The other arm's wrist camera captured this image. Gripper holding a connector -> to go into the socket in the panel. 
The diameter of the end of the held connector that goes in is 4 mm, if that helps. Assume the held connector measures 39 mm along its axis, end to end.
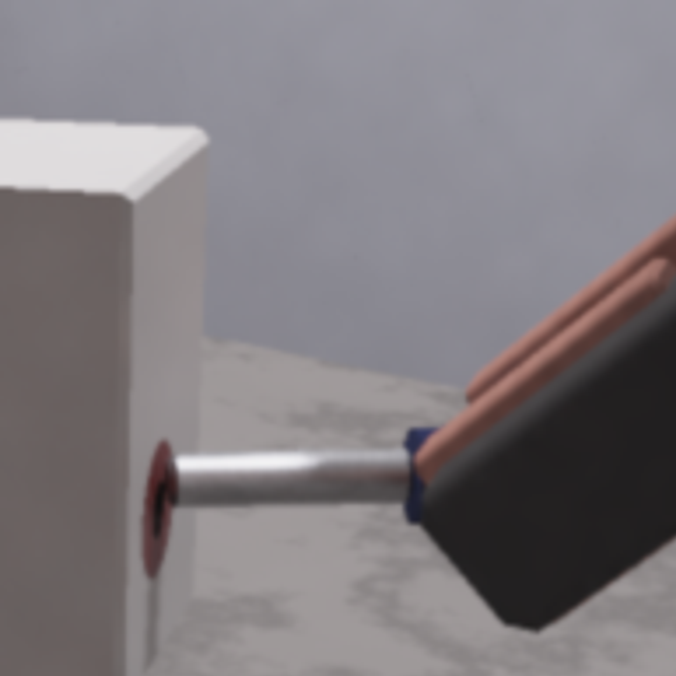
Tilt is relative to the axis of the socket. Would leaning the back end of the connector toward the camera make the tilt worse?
No

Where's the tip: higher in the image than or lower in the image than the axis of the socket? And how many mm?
Higher, 2 mm

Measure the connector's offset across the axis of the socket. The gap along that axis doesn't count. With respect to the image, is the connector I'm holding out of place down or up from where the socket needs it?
up

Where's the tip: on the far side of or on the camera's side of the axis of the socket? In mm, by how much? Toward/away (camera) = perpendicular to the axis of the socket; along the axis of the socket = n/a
Camera's side, 1 mm

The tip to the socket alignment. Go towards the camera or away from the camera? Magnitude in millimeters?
Away, 1 mm

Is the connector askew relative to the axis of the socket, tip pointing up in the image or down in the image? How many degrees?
Down, 6.0°

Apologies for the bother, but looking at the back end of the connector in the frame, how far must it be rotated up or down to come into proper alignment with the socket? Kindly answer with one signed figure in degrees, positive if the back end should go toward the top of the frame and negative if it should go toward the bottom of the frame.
-6.0°
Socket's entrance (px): [158, 509]
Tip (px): [167, 480]
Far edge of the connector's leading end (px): [164, 481]
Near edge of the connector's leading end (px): [169, 480]
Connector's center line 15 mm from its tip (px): [370, 477]
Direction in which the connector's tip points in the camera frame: [-1.00, 0.03, -0.05]
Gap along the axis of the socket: 1 mm
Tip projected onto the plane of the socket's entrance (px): [159, 480]
